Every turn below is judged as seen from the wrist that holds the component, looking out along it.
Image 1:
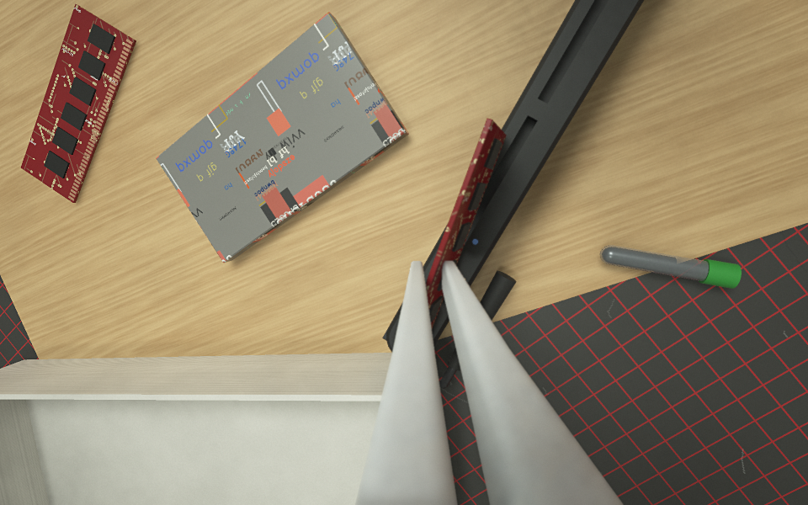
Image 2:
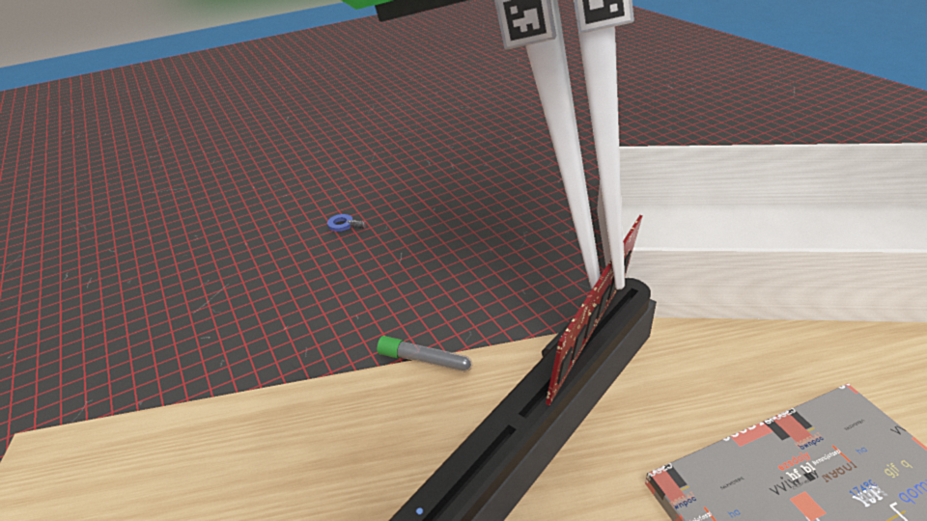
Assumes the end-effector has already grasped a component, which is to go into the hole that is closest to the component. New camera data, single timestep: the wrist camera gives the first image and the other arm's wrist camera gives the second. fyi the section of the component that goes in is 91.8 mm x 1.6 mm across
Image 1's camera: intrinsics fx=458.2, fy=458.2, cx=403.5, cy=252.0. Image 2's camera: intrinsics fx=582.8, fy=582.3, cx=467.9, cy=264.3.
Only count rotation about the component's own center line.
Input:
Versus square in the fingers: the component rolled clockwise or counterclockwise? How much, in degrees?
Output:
20° clockwise
